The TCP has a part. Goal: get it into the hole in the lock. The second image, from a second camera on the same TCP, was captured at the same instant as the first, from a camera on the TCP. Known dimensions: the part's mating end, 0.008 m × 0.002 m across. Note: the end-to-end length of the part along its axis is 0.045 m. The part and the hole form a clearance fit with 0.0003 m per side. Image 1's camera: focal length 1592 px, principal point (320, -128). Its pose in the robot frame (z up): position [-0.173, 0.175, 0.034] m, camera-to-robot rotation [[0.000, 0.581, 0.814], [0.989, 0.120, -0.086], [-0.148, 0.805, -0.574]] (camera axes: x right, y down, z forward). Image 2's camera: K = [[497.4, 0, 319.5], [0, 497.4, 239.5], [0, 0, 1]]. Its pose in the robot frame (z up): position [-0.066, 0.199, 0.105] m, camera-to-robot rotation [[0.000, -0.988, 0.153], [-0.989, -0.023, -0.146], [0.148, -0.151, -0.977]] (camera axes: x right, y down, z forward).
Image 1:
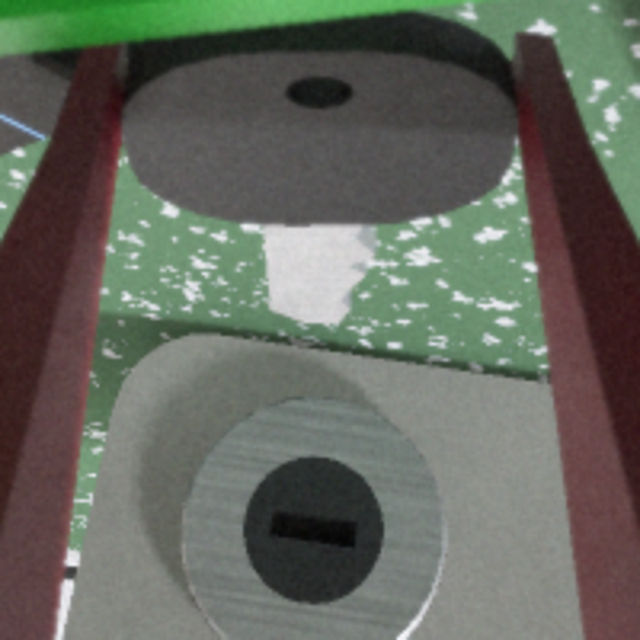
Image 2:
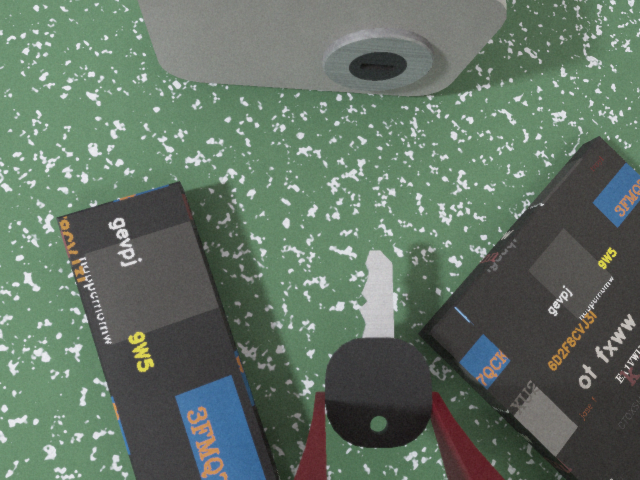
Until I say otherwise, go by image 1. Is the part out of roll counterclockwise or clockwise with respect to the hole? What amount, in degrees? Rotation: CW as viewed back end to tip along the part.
Counterclockwise, 8°

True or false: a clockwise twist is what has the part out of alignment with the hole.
False

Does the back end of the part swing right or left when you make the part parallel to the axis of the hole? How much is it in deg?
0°

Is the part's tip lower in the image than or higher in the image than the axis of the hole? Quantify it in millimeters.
Higher, 6.2 mm

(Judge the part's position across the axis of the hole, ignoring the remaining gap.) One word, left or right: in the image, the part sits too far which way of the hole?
right

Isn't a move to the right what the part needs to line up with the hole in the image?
No

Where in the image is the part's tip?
(322, 311)

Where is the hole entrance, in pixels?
(313, 528)

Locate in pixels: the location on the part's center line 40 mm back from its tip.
(319, 67)

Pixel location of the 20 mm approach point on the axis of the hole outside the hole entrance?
(312, 473)

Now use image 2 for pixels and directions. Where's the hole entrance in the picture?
(377, 67)

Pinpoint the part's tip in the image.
(374, 251)

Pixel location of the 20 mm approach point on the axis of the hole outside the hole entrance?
(379, 146)

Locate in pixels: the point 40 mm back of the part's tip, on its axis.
(378, 425)

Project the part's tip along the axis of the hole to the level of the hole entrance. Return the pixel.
(371, 79)

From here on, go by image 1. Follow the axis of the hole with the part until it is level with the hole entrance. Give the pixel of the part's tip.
(321, 464)
